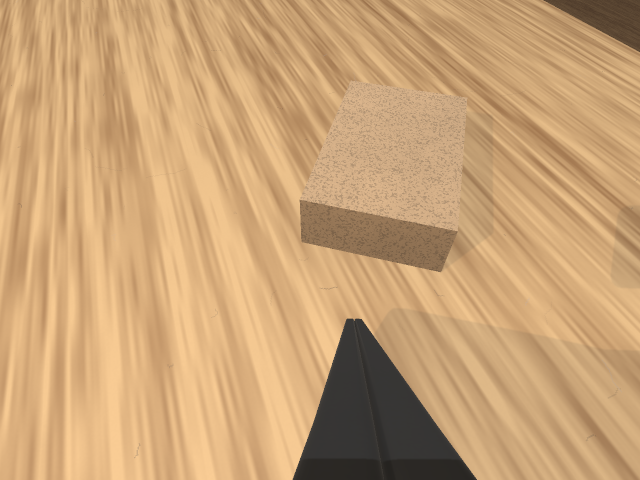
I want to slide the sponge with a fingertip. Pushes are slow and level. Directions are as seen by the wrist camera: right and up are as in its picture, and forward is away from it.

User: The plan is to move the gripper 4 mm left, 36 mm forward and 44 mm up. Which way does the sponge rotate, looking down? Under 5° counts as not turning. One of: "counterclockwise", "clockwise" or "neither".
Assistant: clockwise

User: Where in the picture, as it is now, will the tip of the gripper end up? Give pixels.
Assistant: [336, 210]

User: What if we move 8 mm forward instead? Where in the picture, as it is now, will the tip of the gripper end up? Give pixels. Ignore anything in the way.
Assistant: [350, 329]

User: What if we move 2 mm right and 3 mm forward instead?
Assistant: [357, 332]

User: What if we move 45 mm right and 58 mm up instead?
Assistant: [487, 159]

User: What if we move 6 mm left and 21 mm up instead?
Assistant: [334, 271]

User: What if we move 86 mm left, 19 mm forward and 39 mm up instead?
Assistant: [121, 218]
